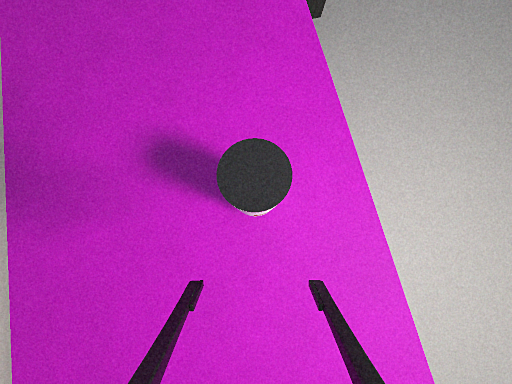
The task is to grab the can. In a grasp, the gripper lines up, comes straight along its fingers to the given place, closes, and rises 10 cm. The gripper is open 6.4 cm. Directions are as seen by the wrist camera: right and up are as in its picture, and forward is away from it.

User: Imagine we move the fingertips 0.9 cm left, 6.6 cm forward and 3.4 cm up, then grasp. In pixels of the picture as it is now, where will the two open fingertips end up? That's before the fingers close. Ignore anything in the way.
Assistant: (213, 214) and (280, 214)

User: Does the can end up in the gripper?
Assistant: No.

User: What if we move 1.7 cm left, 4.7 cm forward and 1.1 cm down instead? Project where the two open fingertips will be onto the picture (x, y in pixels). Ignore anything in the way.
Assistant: (198, 269) and (272, 268)

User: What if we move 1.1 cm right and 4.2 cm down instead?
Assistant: (221, 352) and (326, 351)
